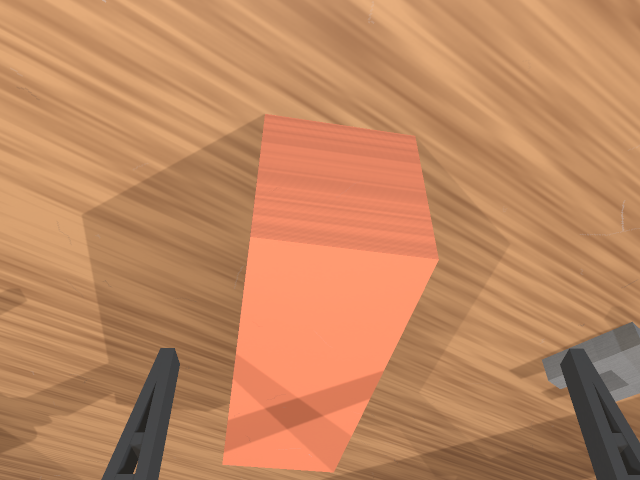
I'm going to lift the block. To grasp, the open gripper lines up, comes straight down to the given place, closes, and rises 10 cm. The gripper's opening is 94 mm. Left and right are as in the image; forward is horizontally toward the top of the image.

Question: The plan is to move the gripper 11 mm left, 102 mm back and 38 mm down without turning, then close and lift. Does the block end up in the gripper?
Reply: No.

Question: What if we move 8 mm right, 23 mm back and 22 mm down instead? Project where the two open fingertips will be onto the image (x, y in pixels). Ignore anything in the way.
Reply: [232, 334] and [546, 334]

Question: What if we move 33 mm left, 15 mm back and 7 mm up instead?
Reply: [52, 410] and [422, 411]

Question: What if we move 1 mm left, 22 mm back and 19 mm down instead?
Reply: [200, 341] and [519, 341]

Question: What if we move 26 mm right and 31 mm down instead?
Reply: [290, 260] and [625, 261]
